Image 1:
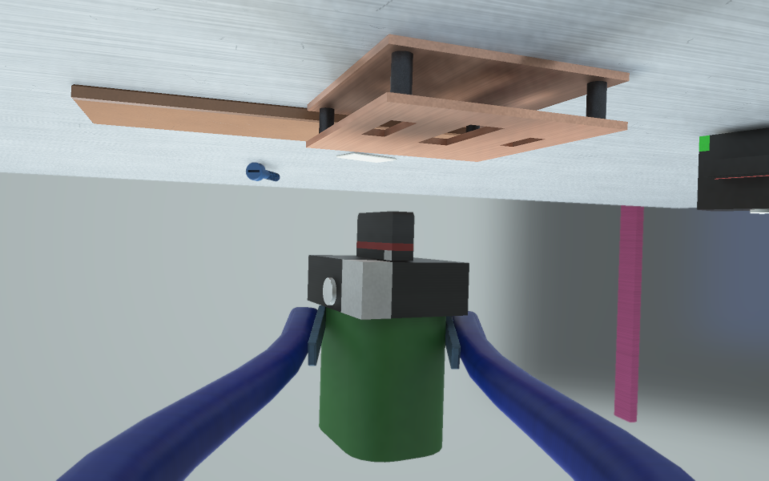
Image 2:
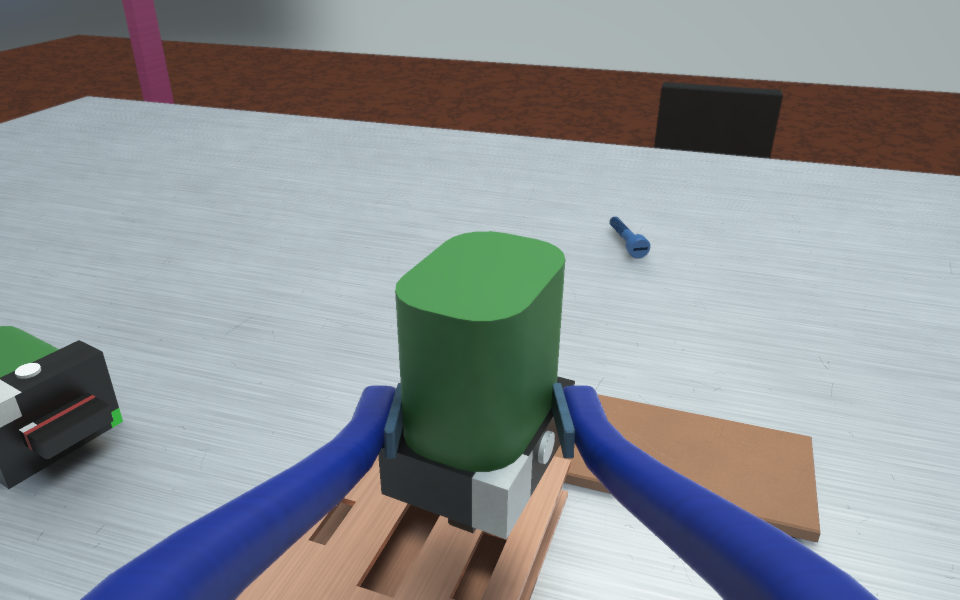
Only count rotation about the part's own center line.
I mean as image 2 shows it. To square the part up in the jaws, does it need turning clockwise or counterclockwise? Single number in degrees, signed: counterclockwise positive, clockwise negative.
25
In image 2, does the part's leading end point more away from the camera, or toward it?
away
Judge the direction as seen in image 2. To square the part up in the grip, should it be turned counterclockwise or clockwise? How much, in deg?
counterclockwise, 25°
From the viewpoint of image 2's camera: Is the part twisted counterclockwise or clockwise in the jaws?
clockwise
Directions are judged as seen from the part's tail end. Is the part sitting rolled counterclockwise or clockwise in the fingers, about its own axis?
clockwise
